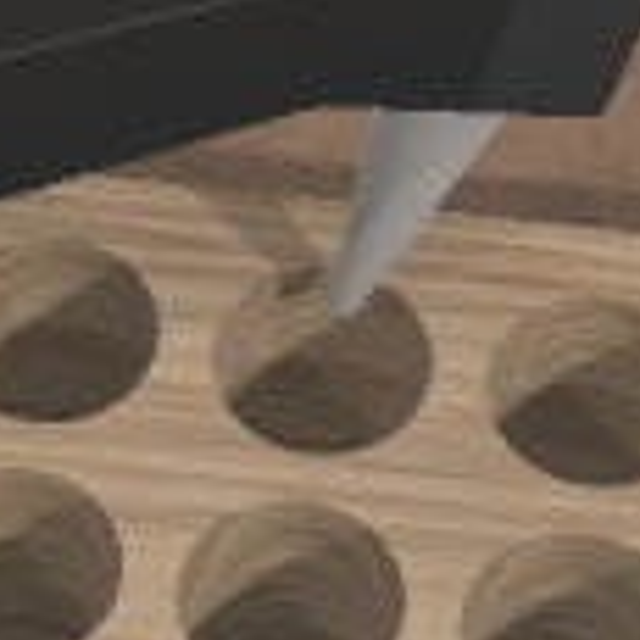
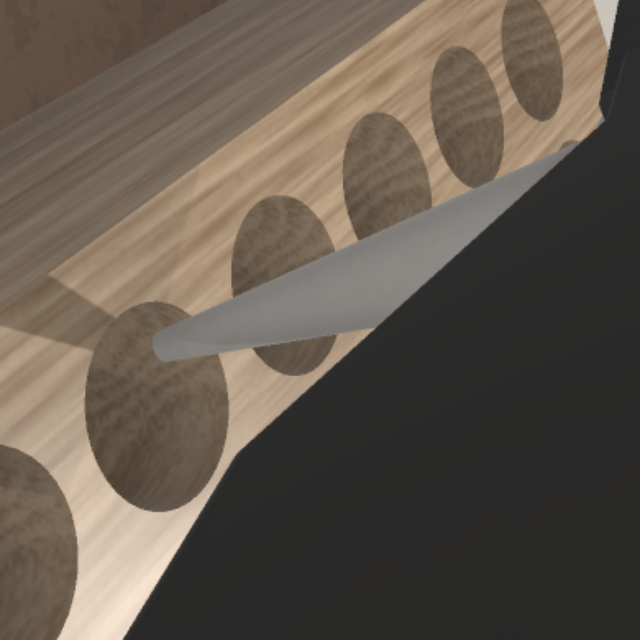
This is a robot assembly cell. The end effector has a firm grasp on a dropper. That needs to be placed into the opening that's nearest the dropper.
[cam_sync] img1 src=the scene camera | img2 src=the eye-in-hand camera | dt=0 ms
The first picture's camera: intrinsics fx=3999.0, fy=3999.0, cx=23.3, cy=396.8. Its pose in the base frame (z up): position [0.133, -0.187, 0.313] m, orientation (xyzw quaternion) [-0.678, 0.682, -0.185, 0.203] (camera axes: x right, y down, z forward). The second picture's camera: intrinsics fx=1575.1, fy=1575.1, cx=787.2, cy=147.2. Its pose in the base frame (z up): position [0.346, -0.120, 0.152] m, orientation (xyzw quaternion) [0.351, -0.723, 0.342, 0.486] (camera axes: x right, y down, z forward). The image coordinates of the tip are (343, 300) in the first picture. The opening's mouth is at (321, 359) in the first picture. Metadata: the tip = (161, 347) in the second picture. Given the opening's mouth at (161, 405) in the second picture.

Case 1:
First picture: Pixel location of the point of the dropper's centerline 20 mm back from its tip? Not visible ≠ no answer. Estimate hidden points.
(421, 137)
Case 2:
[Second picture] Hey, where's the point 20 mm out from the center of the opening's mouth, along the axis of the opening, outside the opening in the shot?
(388, 376)
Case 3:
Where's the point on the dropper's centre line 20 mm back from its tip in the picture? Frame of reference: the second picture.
(405, 273)
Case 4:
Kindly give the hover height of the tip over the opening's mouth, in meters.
0.0013 m
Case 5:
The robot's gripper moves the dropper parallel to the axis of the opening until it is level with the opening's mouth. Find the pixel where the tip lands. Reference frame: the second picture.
(146, 349)
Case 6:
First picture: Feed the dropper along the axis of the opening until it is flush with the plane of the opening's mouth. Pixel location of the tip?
(342, 310)
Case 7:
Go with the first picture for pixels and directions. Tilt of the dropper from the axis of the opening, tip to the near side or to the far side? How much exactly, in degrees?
Near side, 3°
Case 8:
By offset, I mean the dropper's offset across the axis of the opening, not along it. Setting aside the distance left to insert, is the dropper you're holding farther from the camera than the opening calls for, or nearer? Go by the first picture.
Farther
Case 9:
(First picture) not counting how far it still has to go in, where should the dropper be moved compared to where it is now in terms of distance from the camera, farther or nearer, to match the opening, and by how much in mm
nearer, 4.3 mm
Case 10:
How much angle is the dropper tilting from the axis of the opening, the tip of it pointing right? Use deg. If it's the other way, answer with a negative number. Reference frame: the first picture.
-13
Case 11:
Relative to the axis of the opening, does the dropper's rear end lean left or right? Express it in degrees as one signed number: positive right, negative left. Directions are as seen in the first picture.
13
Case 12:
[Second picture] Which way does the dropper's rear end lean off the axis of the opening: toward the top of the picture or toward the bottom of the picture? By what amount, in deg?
Up, 9°
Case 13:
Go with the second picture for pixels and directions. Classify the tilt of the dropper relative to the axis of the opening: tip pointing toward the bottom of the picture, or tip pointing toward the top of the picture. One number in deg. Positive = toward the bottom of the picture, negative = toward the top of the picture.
9
